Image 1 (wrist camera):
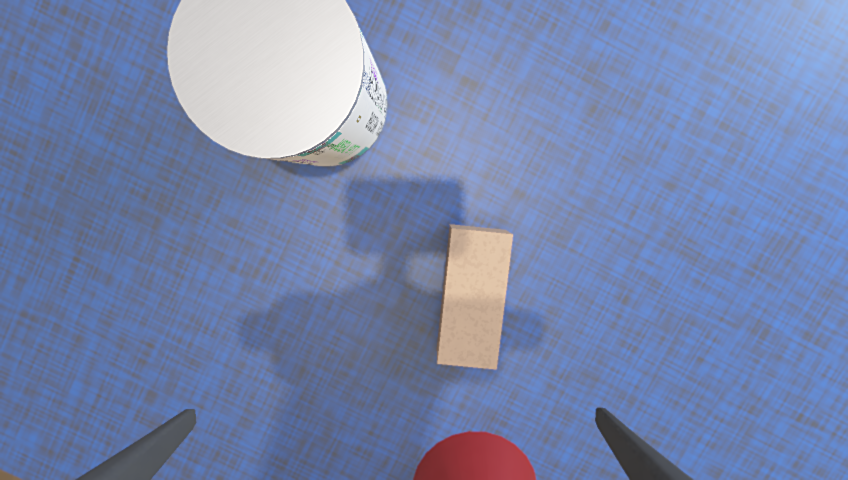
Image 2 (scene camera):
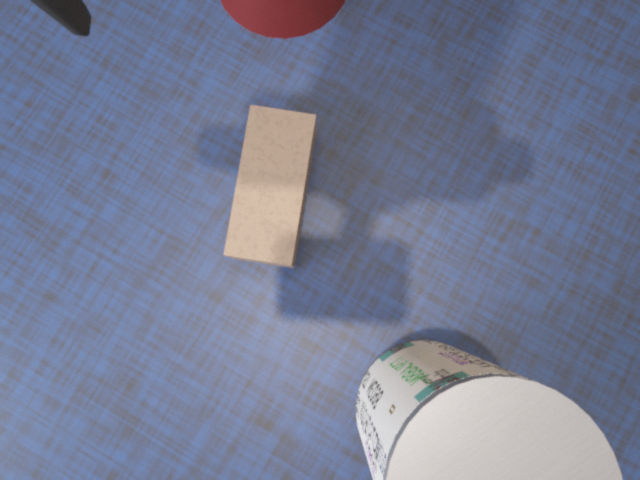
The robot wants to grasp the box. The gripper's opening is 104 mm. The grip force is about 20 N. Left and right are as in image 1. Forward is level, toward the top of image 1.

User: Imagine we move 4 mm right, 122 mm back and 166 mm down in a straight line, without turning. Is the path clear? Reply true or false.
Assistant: false
